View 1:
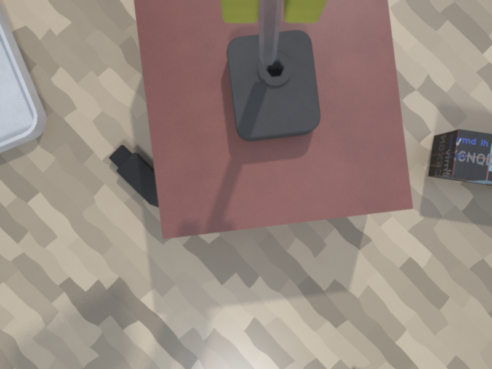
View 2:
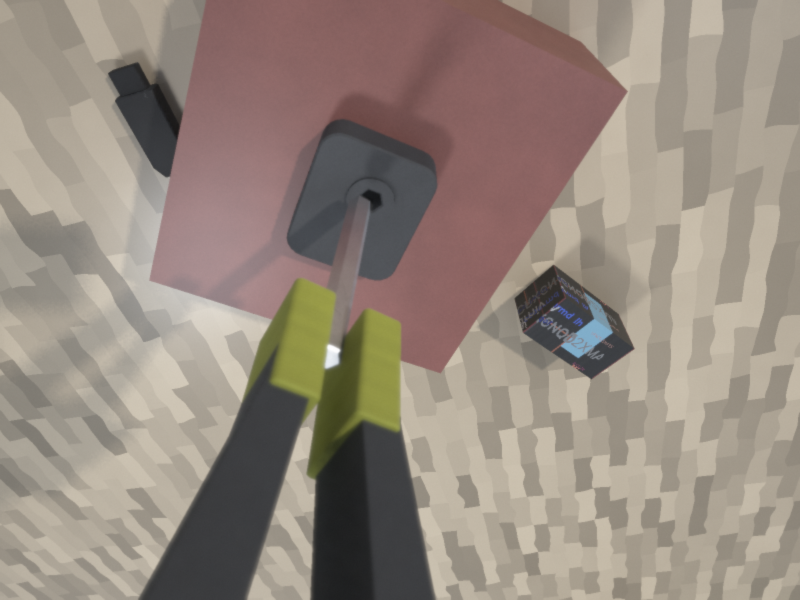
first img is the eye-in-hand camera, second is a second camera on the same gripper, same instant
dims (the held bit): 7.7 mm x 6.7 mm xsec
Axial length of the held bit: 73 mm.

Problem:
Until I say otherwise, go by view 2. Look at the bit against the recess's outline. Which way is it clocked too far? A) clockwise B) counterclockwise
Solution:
A
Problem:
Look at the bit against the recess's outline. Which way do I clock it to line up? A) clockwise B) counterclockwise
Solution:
B
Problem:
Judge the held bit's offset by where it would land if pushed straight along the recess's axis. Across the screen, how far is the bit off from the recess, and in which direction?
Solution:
3.3 mm to the left
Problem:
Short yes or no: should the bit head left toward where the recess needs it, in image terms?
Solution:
No
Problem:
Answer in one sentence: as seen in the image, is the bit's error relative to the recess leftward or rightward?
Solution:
Its error is leftward.
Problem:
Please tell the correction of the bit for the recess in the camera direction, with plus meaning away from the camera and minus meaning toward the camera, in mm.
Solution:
+3.1 mm
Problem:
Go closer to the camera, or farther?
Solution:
Farther.
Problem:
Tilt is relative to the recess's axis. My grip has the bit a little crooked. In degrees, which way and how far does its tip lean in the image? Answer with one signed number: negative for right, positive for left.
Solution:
-3°
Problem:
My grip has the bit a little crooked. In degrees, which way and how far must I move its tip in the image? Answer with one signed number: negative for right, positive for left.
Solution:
3°
